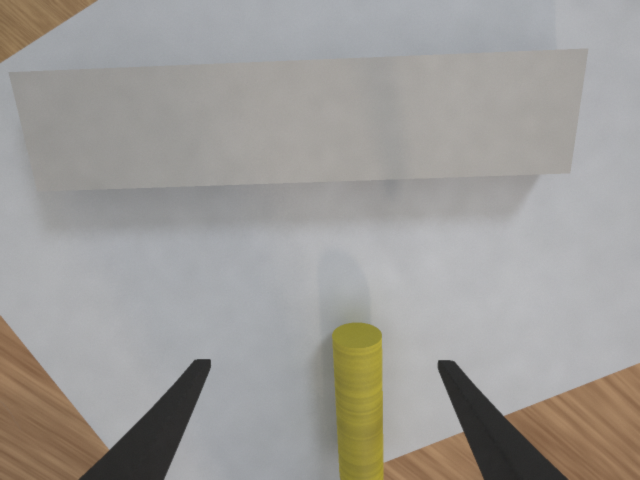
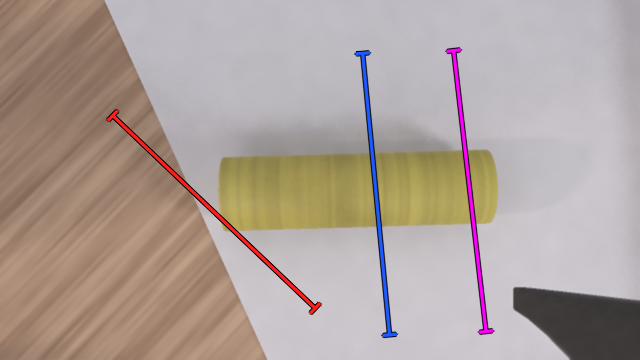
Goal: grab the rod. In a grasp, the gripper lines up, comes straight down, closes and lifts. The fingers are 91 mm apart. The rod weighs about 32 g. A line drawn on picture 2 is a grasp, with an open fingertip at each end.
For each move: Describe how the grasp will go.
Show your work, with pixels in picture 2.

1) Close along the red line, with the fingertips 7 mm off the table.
Open fingertips: (112, 115) and (315, 308)
Way in: clear.
The fingers overlap it by 15 mm from their tips.
They only catch its edge, so the first finger pushes it aside.
Answer: A finger catches its edge, and pushes it aside.
